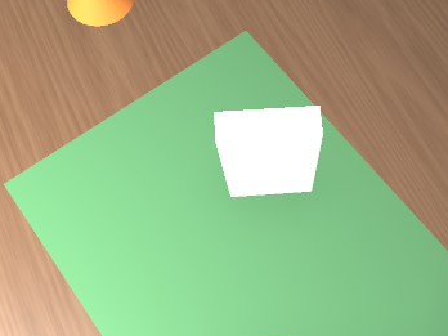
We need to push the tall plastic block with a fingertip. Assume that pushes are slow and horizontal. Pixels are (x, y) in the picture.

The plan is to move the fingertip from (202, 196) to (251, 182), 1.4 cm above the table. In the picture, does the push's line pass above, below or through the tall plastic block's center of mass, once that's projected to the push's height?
Through it

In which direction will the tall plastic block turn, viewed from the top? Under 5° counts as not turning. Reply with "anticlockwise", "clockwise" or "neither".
neither
